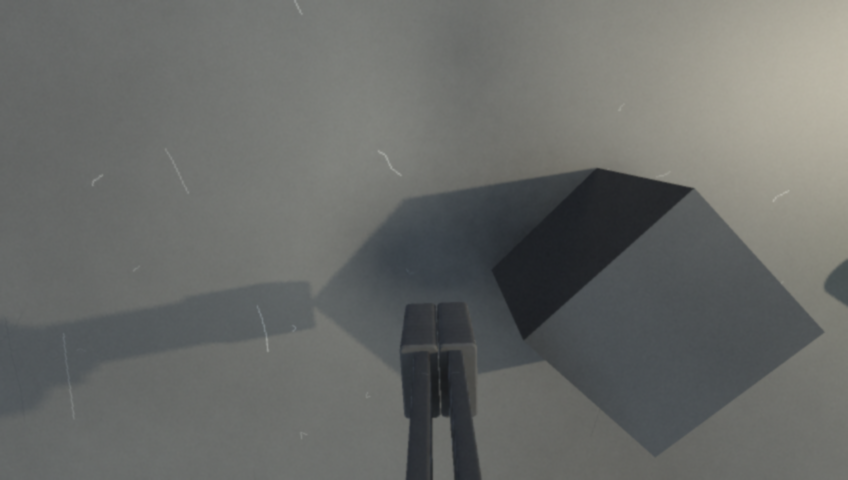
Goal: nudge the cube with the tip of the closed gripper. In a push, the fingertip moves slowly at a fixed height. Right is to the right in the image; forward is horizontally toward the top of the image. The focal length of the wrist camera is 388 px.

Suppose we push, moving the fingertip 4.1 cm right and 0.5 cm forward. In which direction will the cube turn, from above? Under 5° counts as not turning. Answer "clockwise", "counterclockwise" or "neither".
neither
